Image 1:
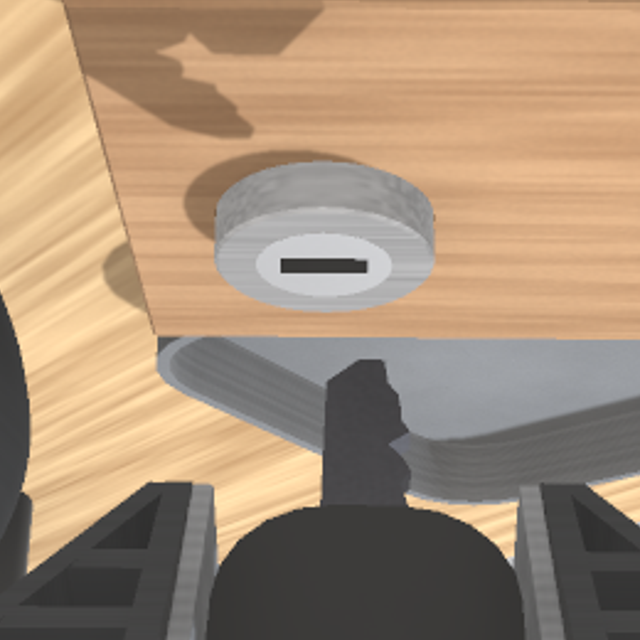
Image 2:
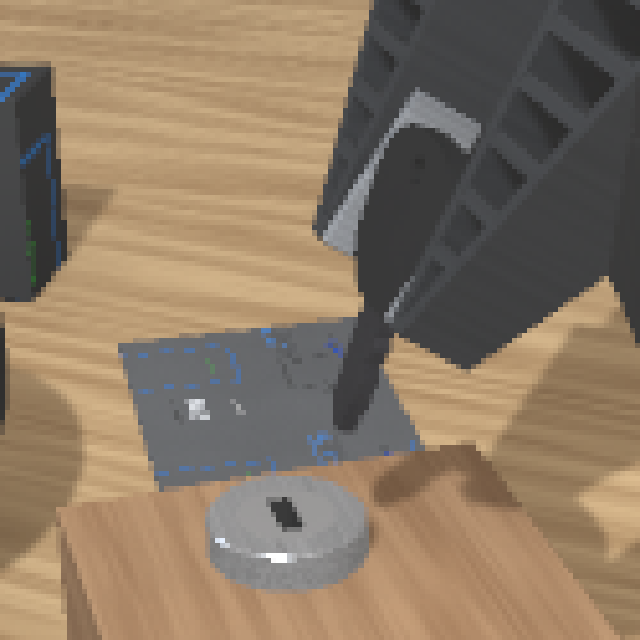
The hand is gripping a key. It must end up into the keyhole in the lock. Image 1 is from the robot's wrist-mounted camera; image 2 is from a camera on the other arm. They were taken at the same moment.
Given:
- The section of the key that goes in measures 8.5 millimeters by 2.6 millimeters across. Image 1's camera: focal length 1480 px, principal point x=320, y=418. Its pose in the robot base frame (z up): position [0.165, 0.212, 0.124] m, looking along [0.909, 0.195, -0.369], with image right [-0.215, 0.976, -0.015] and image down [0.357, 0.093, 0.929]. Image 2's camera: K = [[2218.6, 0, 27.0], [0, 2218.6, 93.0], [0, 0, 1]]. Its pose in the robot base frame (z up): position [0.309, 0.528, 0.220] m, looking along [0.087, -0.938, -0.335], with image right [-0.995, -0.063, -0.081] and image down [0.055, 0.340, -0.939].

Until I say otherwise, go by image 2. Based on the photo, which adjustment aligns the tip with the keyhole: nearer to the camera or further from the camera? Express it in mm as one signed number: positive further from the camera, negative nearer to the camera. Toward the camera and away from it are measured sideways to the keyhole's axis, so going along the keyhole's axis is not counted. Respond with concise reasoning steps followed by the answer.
Image 2: tip at x=343, y=428, keyhole at x=285, y=514
Image 1: tip at x=371, y=369, keyhole at x=324, y=265
Let g be the gap along the axis, d the offset away from image 2's camera, and s the offset to the right in image 2
s ≈ 8.8 mm
In image 2 it looks 11.8 mm out along the axis: 0.86 g + 0.51 d - 0.01 s = 11.8
In image 1 it looks 4.8 mm across the axis (right is positive): -0.97 d + 0.25 s = 4.8
Solving: g = 15.4 mm, d = -2.7 mm
Answer: 2.7

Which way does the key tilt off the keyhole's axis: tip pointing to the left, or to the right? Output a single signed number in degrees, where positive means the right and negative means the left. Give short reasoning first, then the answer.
Tip at x=343, y=428
30 mm back along its center line: x=407, y=235
If it were straight, that would be at x=336, y=235
The difference has a component of 72.3 px to the right
At about 7.31 px/mm, that's 72.3 / 7.31 = 9.9 mm
Its back end leans asin(9.9 / 30) = 19° that way, so its tip points to the left
Answer: -19

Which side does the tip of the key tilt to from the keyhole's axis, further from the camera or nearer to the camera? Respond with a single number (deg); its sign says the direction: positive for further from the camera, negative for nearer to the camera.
-7

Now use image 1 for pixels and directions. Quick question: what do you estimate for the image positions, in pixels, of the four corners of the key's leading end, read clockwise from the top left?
x=358, y=359, x=384, y=360, x=384, y=378, x=358, y=378

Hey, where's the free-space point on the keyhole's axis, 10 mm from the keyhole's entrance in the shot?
x=322, y=351

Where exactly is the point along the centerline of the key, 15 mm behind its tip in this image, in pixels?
x=368, y=487

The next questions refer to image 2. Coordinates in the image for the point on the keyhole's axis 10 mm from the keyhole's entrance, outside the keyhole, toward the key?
x=282, y=453

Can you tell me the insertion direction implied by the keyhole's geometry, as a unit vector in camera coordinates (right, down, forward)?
[0.08, 0.94, 0.34]

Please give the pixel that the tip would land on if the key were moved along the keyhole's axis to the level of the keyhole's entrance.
x=347, y=522

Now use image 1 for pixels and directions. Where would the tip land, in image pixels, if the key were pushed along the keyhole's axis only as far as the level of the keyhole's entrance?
x=371, y=230
